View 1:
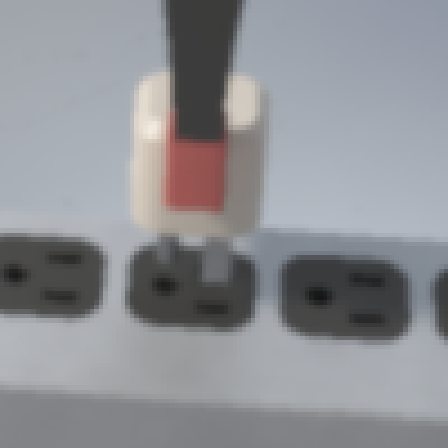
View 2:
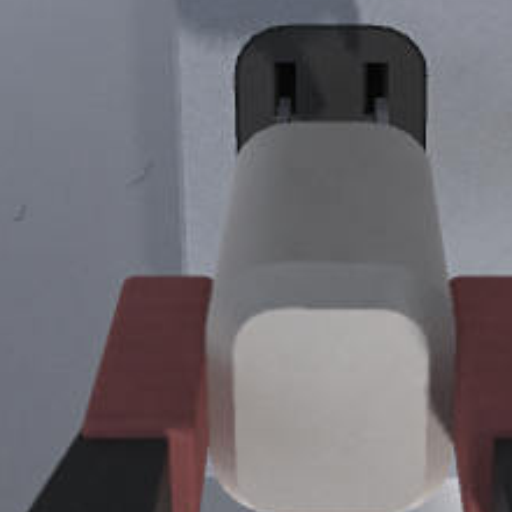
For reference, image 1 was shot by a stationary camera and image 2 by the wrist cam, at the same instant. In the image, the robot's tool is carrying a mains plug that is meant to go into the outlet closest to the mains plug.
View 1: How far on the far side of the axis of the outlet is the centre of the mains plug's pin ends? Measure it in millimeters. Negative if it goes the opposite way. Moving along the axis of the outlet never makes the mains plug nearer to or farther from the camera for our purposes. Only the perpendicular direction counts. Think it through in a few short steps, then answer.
View 1: tip at (193, 260), outlet at (191, 286)
View 2: tip at (333, 152), outlet at (330, 121)
Let g be the gap along the axis, d the offset away from view 1's camera, and s the offset to the right in view 1
s ≈ 0.0 mm
In view 1 it looks 5.9 mm out along the axis: 0.72 g + 0.7 d = 5.9
In view 2 it looks 0.4 mm across the axis (right is positive): -1.0 d - 0.01 s = 0.4
Solving: g = 8.6 mm, d = -0.4 mm
Final answer: -0.4

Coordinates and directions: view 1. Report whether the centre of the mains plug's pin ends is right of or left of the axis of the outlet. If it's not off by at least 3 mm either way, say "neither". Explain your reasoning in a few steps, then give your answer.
Tip at (193, 260), outlet at (191, 286)
Gap along the axis ≈ 8.6 mm
Pushed straight in, it lands at (191, 287)
Its miss has a component of 0.1 px left
Scale that way ≈ 4.39 px/mm
Offset = 0.1 / 4.39 = 0.0 mm
Final answer: neither
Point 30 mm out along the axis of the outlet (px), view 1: (197, 189)
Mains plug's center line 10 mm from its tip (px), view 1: (195, 228)
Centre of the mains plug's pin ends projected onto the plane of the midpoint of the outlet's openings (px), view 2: (333, 121)

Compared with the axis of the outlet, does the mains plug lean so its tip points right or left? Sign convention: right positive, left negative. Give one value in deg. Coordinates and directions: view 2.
0
